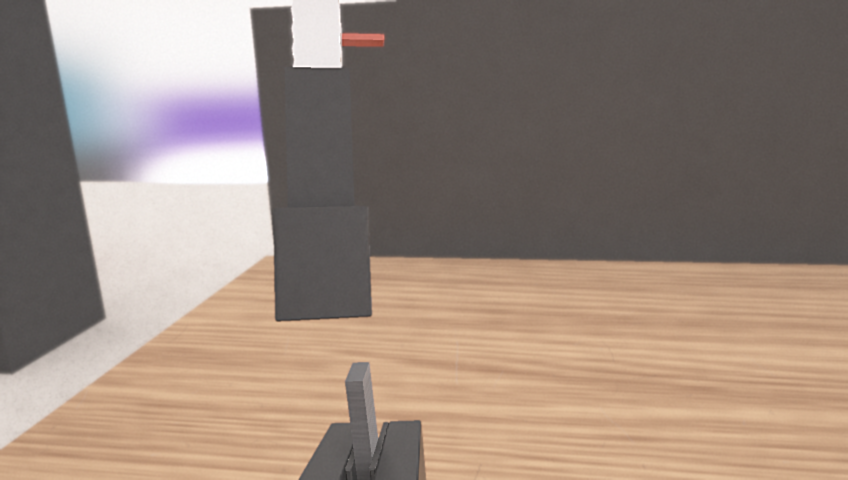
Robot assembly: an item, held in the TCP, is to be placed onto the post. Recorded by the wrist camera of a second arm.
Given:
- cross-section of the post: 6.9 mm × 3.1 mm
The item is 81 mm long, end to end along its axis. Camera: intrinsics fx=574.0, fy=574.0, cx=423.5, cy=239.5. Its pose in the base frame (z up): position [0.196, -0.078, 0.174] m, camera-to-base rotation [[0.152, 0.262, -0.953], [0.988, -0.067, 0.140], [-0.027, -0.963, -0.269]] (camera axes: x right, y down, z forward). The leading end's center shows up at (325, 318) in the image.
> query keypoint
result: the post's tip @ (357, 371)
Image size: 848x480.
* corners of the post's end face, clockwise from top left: (352, 362), (369, 361), (362, 380), (344, 381)
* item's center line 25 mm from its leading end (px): (321, 173)
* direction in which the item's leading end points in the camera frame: [0.05, 0.99, -0.12]
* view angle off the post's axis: 63°

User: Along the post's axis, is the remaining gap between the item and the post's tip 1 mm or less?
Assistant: no
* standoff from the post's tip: 10 mm
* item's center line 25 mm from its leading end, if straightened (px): (305, 170)

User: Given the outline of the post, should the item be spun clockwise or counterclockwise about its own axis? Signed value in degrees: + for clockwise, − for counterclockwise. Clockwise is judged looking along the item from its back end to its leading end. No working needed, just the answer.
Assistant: 14

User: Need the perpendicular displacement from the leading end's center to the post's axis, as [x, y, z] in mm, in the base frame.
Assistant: [0.6, 4.2, 0.2]

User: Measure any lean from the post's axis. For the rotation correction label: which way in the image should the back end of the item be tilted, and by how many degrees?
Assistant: Left, 5°

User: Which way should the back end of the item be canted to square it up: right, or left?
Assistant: It should be canted left.

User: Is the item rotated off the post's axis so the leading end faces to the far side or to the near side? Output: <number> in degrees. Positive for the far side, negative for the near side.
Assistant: -21

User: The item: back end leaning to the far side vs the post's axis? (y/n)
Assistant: yes

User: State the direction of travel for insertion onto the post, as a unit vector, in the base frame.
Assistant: [0.02, 0.05, -1.00]
